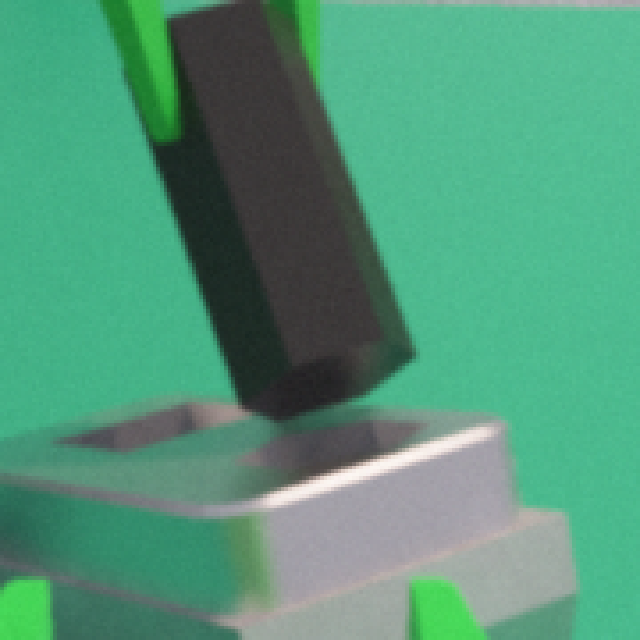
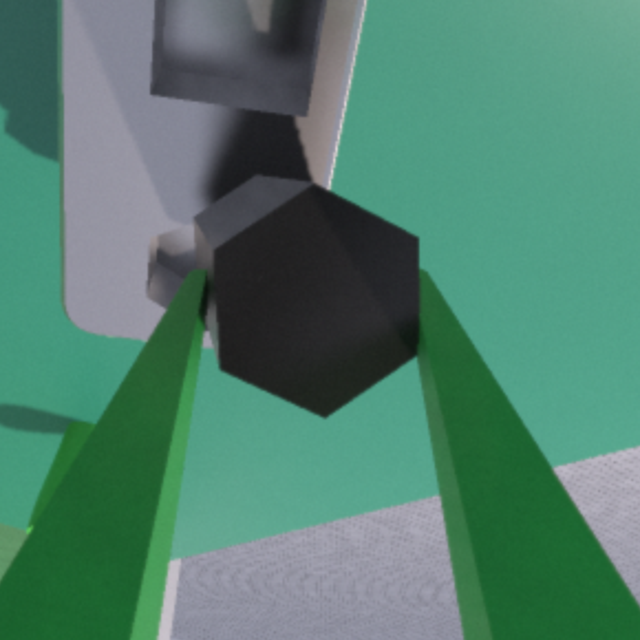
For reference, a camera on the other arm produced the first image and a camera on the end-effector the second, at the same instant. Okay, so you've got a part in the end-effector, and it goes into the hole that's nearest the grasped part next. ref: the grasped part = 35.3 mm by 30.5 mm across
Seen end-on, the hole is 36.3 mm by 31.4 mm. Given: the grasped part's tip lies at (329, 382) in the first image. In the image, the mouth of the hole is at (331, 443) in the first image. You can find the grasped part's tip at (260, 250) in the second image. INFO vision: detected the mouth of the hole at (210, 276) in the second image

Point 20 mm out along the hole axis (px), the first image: (310, 332)
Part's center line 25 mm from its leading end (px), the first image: (286, 263)
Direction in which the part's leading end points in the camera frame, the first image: [0.31, 0.92, -0.23]
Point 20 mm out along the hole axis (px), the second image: (201, 324)
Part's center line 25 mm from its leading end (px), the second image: (275, 263)
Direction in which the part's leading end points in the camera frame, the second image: [-0.15, -0.12, 0.98]
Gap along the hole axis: 7.8 mm
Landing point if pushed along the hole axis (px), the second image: (261, 233)
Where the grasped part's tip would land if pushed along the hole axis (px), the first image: (337, 423)
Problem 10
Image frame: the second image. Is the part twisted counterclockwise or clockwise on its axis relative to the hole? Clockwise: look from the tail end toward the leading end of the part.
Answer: Counterclockwise
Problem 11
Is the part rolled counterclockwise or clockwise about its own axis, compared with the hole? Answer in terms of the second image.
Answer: Counterclockwise
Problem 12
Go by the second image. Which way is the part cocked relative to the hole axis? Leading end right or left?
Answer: Left
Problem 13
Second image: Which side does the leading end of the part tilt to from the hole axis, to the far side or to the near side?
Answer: Far side
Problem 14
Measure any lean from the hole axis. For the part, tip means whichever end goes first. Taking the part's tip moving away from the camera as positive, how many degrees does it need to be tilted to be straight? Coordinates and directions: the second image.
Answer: -27.2°
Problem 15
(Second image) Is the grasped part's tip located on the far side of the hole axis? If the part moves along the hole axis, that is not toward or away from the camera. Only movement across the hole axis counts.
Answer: No
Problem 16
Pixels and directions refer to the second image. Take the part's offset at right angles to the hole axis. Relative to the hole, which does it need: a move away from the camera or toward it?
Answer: away
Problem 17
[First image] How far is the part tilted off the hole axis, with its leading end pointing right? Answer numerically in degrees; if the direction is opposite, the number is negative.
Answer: 9.0
